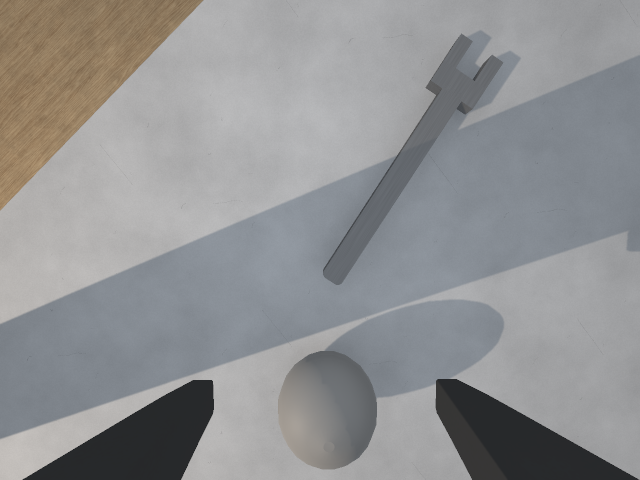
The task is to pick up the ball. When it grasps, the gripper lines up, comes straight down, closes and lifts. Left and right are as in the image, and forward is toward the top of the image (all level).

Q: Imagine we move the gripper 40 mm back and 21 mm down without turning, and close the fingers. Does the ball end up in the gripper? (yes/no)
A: no

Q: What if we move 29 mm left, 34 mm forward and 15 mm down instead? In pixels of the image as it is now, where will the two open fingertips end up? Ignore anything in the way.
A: [161, 300] and [359, 299]

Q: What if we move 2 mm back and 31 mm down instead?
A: [238, 359] and [409, 358]

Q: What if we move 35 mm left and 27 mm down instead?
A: [167, 359] and [343, 358]

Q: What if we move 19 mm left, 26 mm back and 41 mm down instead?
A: [211, 389] and [368, 389]

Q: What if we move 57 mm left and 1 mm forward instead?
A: [73, 392] and [295, 391]

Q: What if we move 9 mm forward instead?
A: [213, 374] and [436, 373]

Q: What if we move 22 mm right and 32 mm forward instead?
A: [266, 317] and [493, 316]
